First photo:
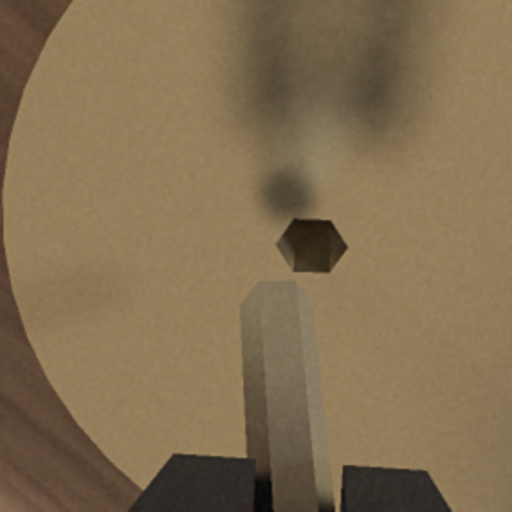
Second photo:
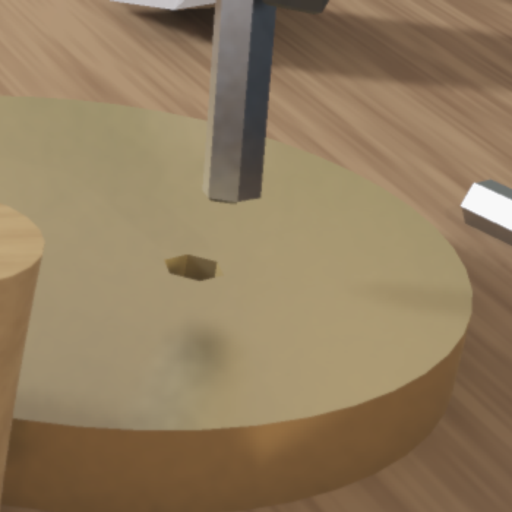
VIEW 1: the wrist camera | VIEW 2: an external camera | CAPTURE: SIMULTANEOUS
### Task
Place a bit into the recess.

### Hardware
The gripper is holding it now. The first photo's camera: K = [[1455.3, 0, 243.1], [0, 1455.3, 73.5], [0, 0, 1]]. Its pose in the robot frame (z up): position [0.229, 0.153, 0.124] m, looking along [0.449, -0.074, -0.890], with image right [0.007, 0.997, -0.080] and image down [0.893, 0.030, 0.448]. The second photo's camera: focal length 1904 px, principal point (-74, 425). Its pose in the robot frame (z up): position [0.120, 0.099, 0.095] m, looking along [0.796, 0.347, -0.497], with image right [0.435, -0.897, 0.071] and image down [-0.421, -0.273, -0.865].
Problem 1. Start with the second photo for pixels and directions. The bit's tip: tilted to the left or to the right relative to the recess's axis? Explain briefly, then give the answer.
Tip at (231, 197)
20 mm back along its center line: (245, 7)
If it were straight, that would be at (261, 14)
The difference has a component of 16.5 px to the left
At about 9.95 px/mm, that's 16.5 / 9.95 = 1.7 mm
Its tail end leans asin(1.7 / 20) = 5° that way, so its tip points to the right
Answer: Right
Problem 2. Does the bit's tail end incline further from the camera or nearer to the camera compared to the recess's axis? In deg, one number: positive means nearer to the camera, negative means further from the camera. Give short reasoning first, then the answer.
If it were straight, the bit would be seen about 68° from end-on
It's seen about 75° from end-on
Its tail end leans 75 - 68 = 7° further from the camera, so its tip points nearer to the camera
Answer: -7
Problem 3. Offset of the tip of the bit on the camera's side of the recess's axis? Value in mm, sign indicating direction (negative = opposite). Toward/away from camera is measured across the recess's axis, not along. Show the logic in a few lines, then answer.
The second photo: tip at (231, 197), recess at (193, 267)
The first photo: tip at (275, 302), recess at (311, 246)
Let g be the gap along the axis, d the offset away from the second photo's camera, and s the offset to the right in the second photo
s ≈ 2.8 mm
In the second photo it looks 7.9 mm out along the axis: 0.91 g + 0.41 d = 7.9
In the first photo it looks 5.2 mm out along the axis: 0.55 g + 0.8 d + 0.25 s = 5.2
Solving: g = 8.9 mm, d = -0.5 mm
Answer: 0.5
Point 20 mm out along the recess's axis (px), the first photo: (302, 382)
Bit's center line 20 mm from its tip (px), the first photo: (289, 476)
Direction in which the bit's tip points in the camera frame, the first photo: [-0.03, -0.54, 0.84]
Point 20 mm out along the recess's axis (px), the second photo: (220, 92)
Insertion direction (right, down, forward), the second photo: [-0.07, 0.86, 0.50]
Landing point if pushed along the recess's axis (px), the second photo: (218, 273)
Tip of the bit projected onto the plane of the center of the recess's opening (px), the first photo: (281, 246)
